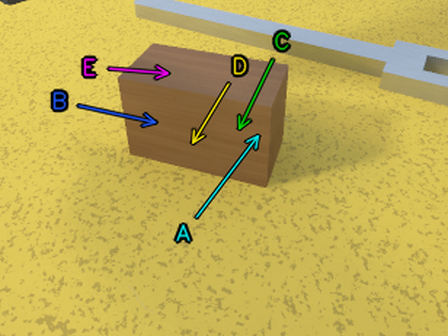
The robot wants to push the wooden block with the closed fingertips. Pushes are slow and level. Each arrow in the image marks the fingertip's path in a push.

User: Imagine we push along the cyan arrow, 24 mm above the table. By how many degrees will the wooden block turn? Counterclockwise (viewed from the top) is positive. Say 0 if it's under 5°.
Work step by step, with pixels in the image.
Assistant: The push goes from [196, 217] to [258, 136].
In the image, it goes mostly up.
The center of mass is at [206, 111].
The push's line passes right of the center of mass.
Pushing up, right of the center of mass, turns it counterclockwise.
Answer: 29
